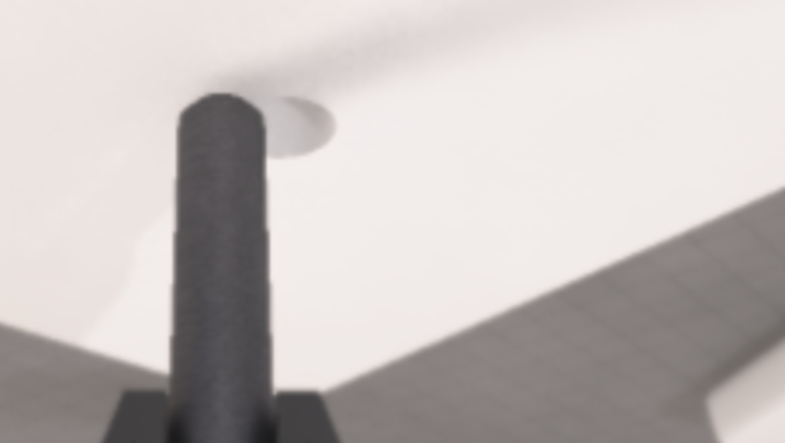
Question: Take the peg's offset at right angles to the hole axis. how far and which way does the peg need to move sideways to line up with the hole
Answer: 5.3 mm right

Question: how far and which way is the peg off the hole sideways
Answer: 5.3 mm left

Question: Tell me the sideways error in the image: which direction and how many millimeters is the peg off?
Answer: Left, 5.3 mm

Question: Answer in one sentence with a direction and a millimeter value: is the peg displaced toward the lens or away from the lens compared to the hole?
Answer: It is displaced 3.5 mm toward the lens.
